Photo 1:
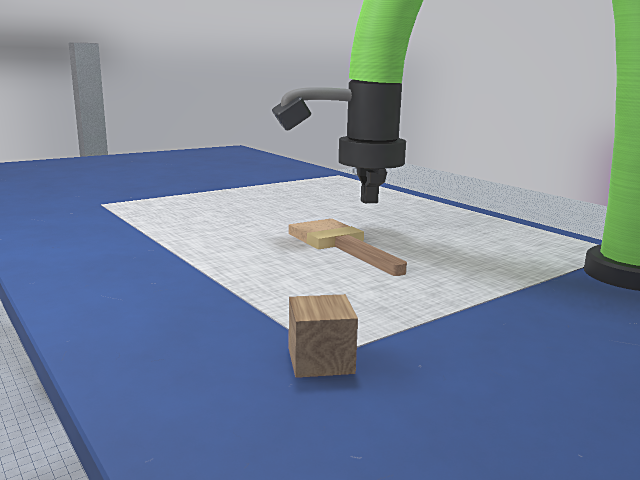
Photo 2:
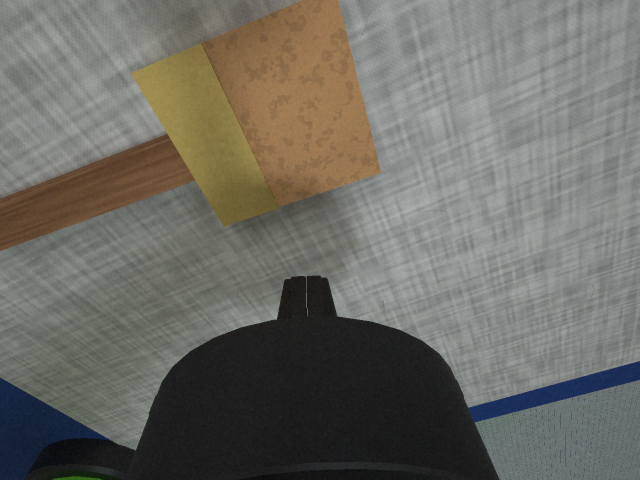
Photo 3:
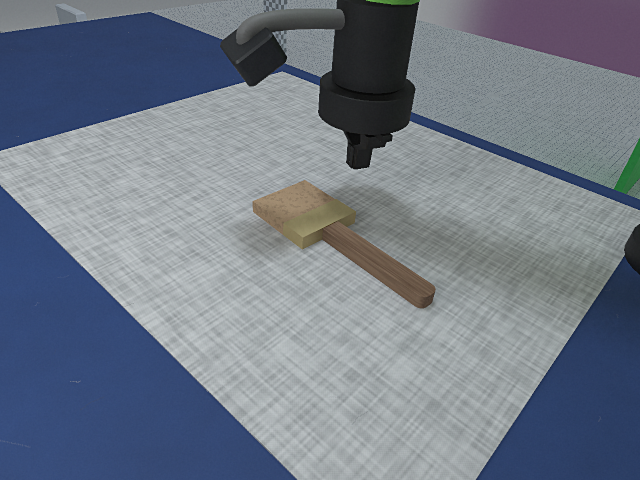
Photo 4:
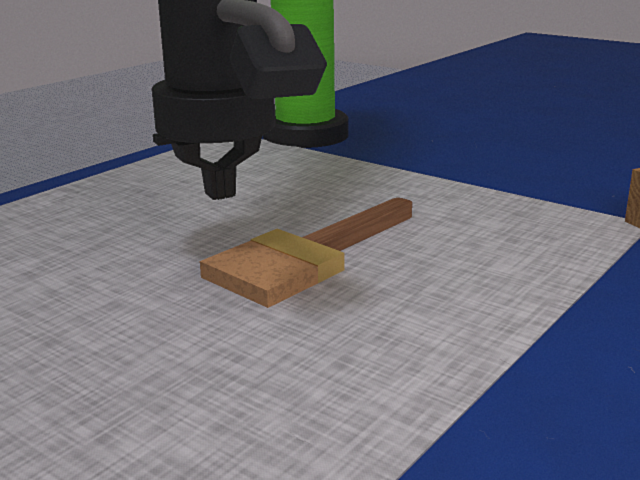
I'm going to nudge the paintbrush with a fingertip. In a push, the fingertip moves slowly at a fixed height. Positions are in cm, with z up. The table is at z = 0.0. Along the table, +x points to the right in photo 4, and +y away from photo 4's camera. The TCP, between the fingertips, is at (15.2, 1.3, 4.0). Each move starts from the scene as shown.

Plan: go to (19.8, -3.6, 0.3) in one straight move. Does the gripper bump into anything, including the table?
Yes

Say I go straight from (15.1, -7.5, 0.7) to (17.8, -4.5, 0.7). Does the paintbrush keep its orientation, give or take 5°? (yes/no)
yes

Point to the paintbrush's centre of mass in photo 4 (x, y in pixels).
(305, 251)

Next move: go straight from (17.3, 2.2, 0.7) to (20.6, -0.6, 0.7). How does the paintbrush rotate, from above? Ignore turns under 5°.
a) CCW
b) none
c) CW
b

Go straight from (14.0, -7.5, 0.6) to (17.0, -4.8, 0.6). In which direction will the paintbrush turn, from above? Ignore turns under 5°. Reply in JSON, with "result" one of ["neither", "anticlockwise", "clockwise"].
{"result": "neither"}

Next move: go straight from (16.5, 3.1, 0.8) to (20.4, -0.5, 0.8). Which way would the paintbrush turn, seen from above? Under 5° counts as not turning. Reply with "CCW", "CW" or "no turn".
no turn

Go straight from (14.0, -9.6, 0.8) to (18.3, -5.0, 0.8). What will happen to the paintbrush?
It slides along with almost no turn.
